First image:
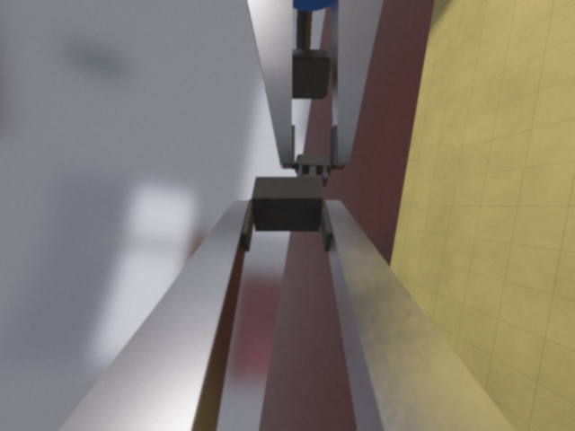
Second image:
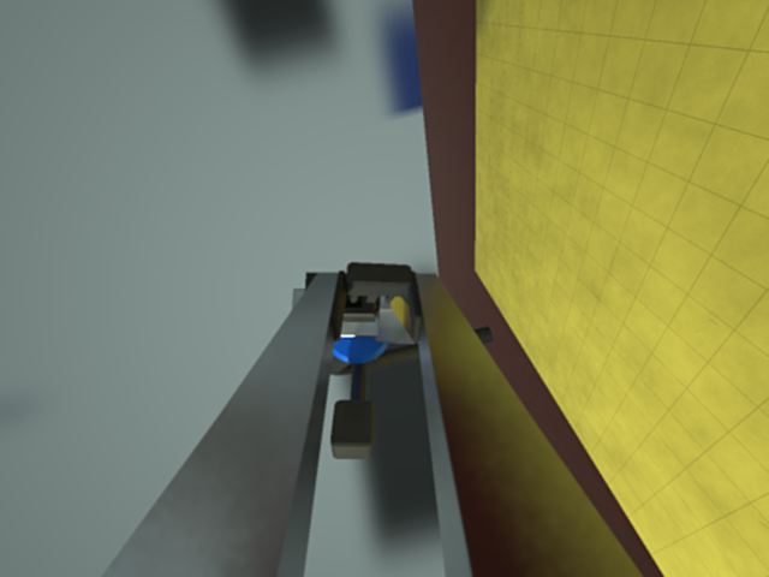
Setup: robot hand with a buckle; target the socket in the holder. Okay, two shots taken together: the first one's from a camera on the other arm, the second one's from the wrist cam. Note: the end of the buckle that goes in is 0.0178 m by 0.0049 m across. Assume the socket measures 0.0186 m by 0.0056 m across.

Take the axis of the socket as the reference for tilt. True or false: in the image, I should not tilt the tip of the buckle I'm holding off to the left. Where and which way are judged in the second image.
True
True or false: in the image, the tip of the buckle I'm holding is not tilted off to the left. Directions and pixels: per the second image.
False
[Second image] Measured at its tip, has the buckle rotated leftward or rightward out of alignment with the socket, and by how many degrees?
Leftward, 7°
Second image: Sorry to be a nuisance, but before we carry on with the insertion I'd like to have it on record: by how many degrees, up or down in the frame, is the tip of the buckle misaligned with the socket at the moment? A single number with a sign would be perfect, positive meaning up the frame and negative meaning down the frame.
-3°
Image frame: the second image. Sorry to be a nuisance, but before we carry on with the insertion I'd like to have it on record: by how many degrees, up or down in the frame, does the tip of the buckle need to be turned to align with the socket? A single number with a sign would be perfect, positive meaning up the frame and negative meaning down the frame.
+3°
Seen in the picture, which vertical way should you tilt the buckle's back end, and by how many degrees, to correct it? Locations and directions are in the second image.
Down, 3°
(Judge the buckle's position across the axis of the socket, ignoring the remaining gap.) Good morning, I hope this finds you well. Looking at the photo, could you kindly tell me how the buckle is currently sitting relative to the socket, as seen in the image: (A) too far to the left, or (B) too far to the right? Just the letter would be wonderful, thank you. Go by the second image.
B
